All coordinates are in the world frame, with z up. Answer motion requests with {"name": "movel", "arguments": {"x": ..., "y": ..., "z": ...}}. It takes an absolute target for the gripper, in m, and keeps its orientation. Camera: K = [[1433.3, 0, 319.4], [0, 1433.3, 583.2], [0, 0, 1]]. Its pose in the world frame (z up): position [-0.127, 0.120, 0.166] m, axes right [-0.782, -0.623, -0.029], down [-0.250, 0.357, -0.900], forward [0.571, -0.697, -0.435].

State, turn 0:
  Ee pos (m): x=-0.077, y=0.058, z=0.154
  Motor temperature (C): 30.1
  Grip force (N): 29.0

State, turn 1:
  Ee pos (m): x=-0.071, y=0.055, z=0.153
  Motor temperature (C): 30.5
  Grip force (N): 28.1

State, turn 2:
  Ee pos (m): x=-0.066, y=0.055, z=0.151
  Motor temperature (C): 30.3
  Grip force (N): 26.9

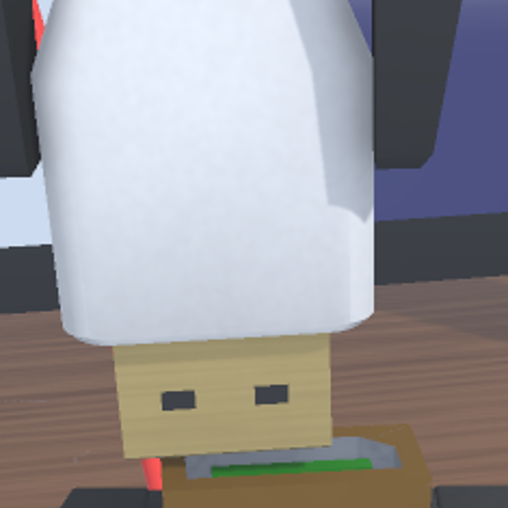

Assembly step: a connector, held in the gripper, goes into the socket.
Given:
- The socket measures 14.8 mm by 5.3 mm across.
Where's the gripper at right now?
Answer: x=-0.066, y=0.055, z=0.151
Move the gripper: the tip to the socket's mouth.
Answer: {"name": "movel", "arguments": {"x": -0.069, "y": 0.052, "z": 0.150}}
